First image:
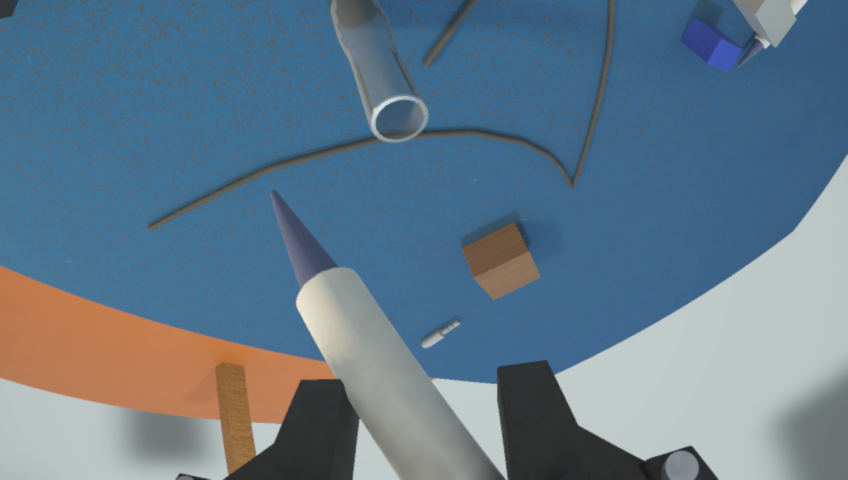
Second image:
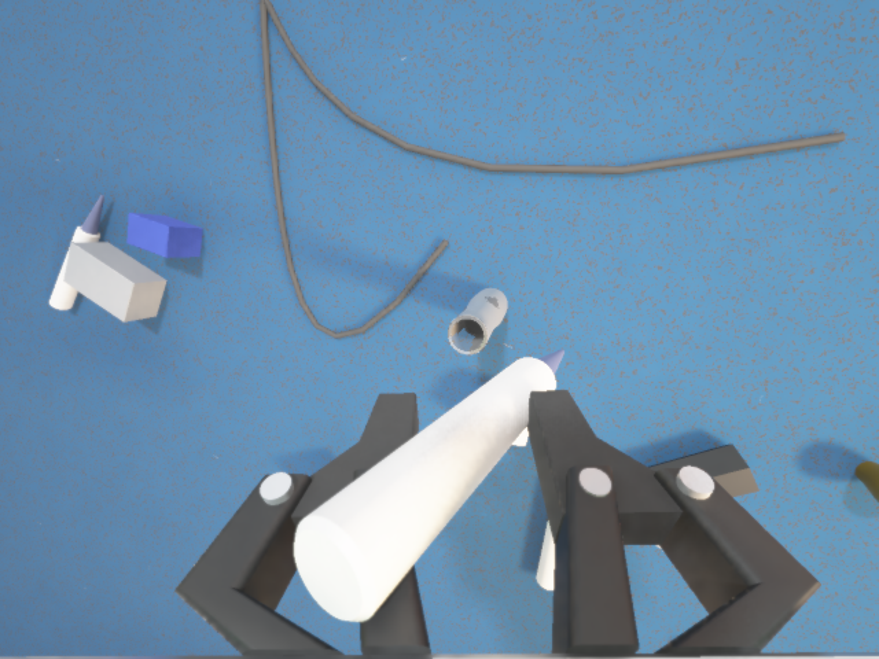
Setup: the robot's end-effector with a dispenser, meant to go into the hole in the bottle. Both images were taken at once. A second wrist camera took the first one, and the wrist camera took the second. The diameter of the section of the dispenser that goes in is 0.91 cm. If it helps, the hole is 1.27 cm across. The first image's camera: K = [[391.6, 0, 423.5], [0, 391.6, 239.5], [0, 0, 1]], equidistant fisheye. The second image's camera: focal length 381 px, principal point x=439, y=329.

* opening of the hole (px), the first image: x=400, y=120
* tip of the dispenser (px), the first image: x=273, y=193
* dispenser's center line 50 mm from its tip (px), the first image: x=381, y=378
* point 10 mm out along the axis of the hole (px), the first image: x=410, y=145
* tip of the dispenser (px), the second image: x=561, y=351
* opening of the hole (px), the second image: x=467, y=335
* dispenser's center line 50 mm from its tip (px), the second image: x=501, y=408
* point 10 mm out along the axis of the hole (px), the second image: x=462, y=341
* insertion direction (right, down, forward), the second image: [0.24, -0.21, 0.95]
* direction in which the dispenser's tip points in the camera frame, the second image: [0.53, -0.20, 0.83]
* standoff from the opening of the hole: 12.4 mm
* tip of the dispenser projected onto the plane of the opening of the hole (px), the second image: x=559, y=342
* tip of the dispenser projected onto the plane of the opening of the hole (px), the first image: x=272, y=157
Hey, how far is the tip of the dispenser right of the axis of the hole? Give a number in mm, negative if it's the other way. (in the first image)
-33.4
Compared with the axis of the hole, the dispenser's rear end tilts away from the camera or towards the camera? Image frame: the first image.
towards
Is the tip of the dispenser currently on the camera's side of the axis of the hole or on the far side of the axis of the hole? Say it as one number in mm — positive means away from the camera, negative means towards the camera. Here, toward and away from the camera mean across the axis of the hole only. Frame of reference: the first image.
+3.3
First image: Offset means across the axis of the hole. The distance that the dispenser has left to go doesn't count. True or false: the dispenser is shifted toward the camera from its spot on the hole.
False
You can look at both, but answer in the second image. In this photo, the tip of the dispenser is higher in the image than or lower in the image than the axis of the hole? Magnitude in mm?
lower, 0.8 mm
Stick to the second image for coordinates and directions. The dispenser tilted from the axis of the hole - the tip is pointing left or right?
right
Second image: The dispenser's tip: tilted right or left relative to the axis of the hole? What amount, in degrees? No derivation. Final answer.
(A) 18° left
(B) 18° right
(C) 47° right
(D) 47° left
B
